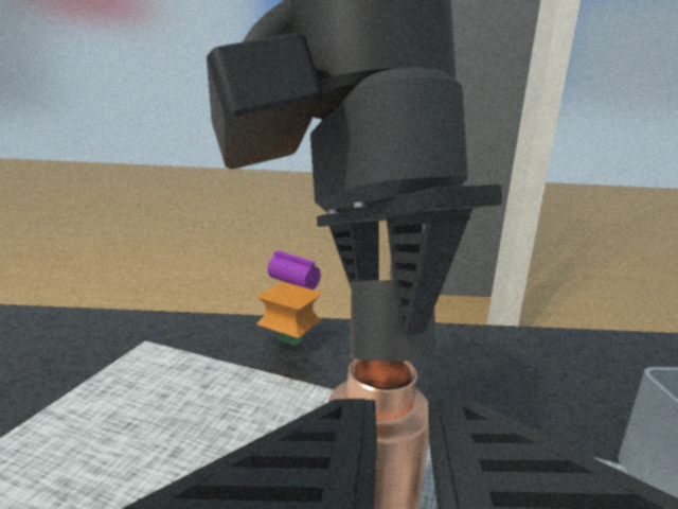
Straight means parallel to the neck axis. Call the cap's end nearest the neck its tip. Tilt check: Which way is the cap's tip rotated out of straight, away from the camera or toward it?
The tip is rotated 28° toward the camera.
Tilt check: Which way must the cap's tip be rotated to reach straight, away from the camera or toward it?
The tip must be rotated 28° away from the camera.
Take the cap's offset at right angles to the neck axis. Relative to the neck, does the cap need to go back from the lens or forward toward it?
Back from the lens, 7 mm.
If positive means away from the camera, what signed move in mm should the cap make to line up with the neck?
+7 mm
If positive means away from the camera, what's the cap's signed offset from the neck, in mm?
-7 mm
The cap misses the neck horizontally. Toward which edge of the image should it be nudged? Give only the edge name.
left
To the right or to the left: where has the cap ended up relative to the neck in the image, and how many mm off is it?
To the right, 4 mm
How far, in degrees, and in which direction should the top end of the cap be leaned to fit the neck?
6° to the right
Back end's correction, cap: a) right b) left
a
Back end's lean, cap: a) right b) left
b
